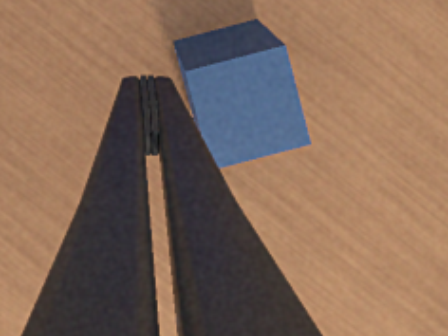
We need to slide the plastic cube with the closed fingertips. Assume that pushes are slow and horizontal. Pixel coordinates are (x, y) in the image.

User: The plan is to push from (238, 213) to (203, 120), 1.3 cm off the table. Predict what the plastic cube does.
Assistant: It slides, and turns clockwise by about 20° (seen from above).
